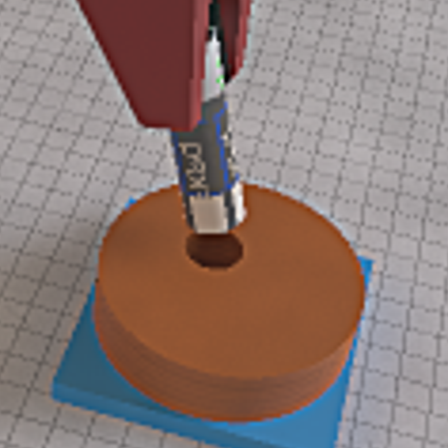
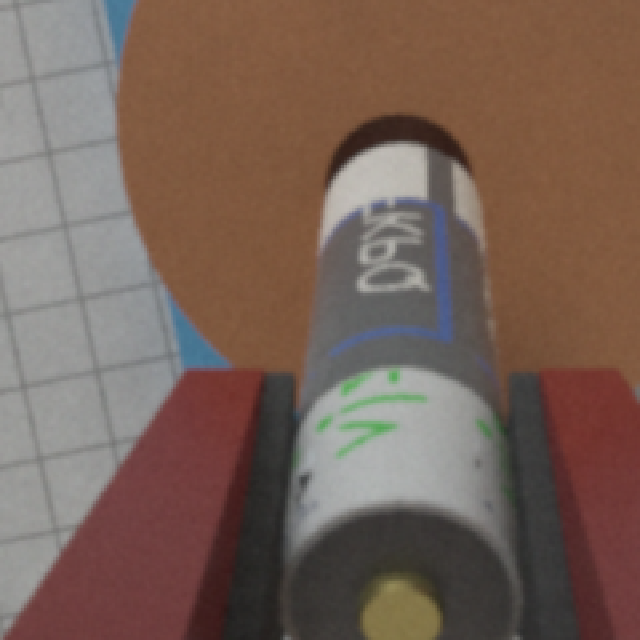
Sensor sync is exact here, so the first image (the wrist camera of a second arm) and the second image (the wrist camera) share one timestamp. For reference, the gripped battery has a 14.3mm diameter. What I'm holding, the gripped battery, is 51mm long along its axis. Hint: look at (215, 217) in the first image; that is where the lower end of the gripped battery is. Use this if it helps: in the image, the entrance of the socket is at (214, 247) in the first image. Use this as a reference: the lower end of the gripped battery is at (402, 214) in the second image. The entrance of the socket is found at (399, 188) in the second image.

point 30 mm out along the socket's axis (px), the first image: (231, 159)
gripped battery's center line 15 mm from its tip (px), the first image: (206, 167)
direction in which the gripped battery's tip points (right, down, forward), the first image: [0.20, 0.79, 0.58]
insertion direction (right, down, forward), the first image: [-0.06, 0.69, 0.72]
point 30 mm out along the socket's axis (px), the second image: (408, 238)
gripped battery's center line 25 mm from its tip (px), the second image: (402, 364)
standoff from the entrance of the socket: 10 mm
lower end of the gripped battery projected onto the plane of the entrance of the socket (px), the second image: (400, 199)
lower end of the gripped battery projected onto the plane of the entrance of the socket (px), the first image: (210, 246)

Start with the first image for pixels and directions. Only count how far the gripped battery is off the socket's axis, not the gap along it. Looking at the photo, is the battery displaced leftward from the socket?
Yes

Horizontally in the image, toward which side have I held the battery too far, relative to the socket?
The left.

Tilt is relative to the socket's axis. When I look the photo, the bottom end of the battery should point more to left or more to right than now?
left

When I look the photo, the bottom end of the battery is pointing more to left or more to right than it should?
right

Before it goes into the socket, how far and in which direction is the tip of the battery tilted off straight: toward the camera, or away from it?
7° toward the camera

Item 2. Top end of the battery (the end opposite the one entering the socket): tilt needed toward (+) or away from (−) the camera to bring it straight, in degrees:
7°

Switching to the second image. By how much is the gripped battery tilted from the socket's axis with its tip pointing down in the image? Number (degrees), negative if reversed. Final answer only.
-18

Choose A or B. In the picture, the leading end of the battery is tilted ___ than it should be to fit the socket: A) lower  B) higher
B
